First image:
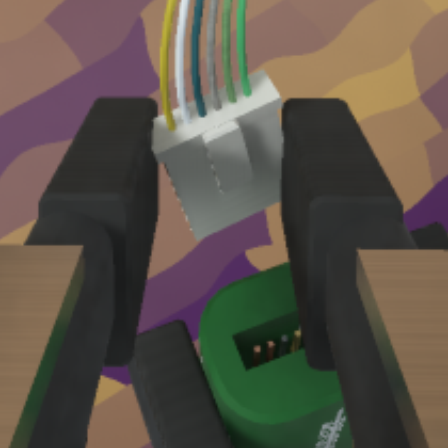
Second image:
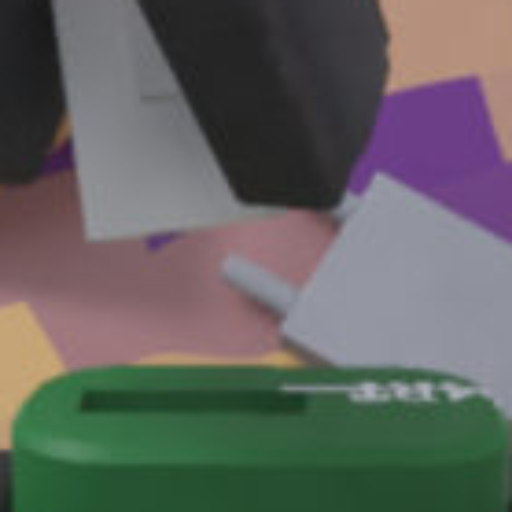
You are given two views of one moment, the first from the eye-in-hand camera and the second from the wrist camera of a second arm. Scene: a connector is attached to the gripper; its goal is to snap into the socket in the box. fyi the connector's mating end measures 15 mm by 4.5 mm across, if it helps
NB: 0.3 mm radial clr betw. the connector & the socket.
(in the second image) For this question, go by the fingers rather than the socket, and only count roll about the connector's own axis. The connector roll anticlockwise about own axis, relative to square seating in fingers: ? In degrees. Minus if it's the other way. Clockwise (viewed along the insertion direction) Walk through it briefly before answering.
Across its leading end, its midline runs from (90, 242) to (284, 215)
Square in the fingers, that would run from (101, 238) to (277, 218)
So it's rolled about 23° anticlockwise
Final answer: +23

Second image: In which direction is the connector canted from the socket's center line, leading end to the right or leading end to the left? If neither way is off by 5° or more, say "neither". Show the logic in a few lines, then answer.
Leading end at (187, 228)
10 mm back along its center line: (169, 98)
If it were straight, that would be at (187, 98)
The difference has a component of 17.8 px to the left
At about 13.25 px/mm, that's 17.8 / 13.25 = 1.3 mm
Its rear end leans asin(1.3 / 10) = 7° that way, so its leading end points to the right
Final answer: right

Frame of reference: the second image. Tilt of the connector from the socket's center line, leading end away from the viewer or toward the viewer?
toward

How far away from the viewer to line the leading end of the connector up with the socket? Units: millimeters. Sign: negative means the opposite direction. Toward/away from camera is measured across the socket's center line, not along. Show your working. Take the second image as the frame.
The second image: leading end at (187, 228), socket at (194, 401)
The first image: leading end at (240, 205), socket at (291, 332)
Let g be the gap along the axis, d the offset away from the second image's camera, and s the offset to the right in the second image
s ≈ -0.4 mm
In the second image it looks 13.2 mm out along the axis: 0.95 g + 0.31 d = 13.2
In the first image it looks 14.5 mm out along the axis: 0.33 g + 0.75 d + 0.57 s = 14.5
Solving: g = 8.7 mm, d = 15.8 mm
Final answer: -15.8
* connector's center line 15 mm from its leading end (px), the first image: (220, 143)
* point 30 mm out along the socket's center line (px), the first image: (309, 237)
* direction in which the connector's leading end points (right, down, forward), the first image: [0.21, 0.67, 0.71]
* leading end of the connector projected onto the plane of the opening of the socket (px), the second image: (187, 339)
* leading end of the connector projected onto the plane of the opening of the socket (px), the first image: (239, 232)

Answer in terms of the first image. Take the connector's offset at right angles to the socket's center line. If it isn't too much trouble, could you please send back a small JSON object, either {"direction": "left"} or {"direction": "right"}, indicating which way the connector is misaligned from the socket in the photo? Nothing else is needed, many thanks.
{"direction": "left"}

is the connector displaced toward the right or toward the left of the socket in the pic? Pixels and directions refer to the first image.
toward the left
